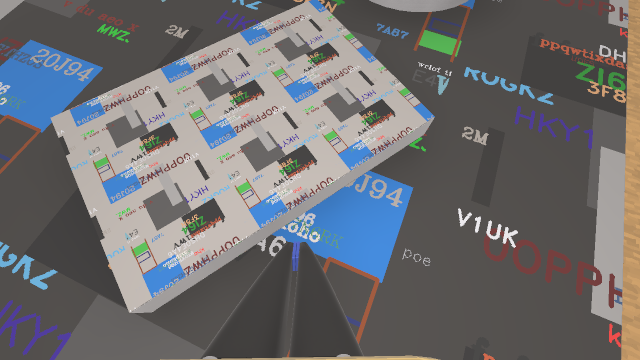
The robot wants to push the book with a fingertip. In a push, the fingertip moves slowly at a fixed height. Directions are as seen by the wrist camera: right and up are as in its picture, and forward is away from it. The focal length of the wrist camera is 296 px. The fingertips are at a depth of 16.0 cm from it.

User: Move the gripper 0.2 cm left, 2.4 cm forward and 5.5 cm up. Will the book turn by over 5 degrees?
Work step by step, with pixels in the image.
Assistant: The push goes from (297, 247) to (297, 150).
In the image, it goes mostly up.
The center of mass is at (248, 127).
The push's line passes right of the center of mass.
Pushing up, right of the center of mass, turns it counterclockwise.
Answer: Yes.
